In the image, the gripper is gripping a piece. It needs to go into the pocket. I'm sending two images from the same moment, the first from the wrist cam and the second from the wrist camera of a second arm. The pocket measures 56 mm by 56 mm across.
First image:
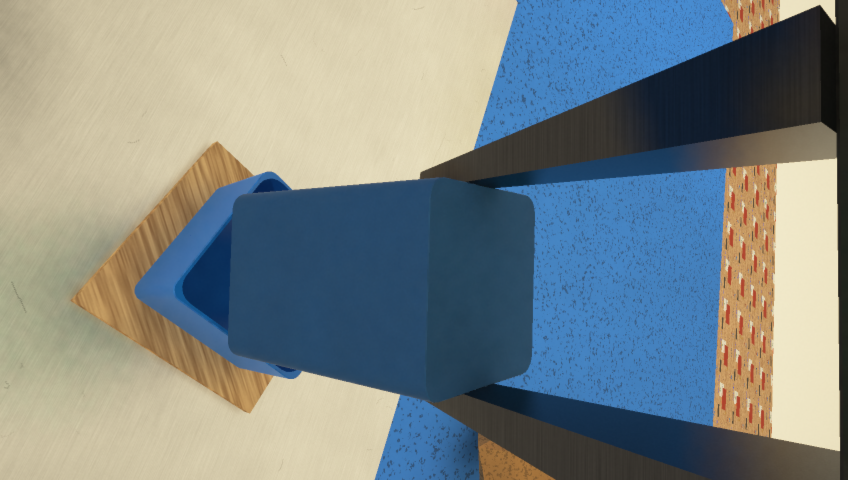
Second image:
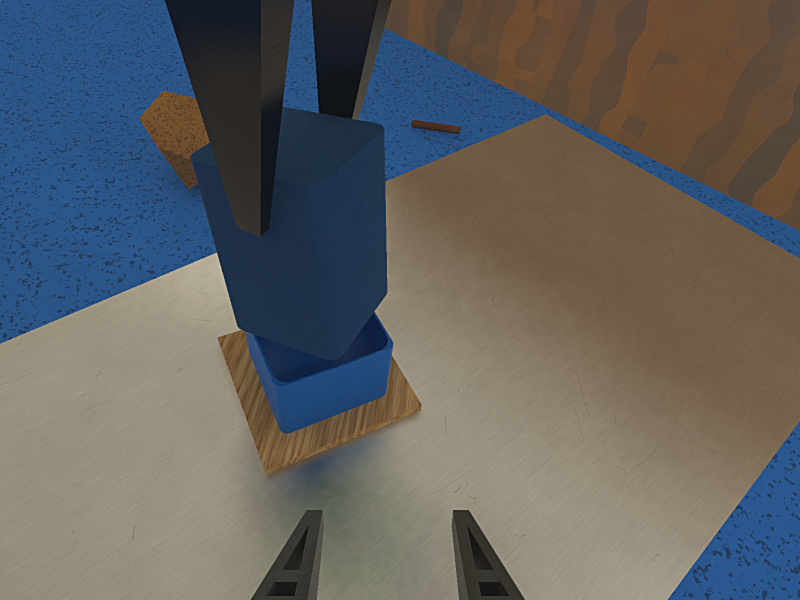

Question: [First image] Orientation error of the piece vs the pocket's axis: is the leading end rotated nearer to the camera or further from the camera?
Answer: Nearer
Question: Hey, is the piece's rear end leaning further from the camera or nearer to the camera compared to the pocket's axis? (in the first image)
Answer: Further
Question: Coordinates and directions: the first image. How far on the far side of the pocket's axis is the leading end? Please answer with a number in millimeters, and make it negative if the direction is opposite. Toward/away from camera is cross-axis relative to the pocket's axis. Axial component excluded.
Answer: -0.3
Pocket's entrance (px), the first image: (282, 275)
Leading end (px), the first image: (296, 273)
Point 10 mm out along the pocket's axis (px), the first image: (295, 274)
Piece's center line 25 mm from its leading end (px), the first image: (344, 276)
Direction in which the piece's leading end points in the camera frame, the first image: [-0.79, 0.00, 0.62]
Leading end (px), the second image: (314, 306)
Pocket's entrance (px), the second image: (314, 321)
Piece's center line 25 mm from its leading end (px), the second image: (308, 263)
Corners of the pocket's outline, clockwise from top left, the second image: (240, 297), (345, 267), (392, 345), (277, 386)
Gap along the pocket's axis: 10.9 mm
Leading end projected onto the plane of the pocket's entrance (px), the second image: (315, 321)
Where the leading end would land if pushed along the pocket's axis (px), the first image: (281, 274)
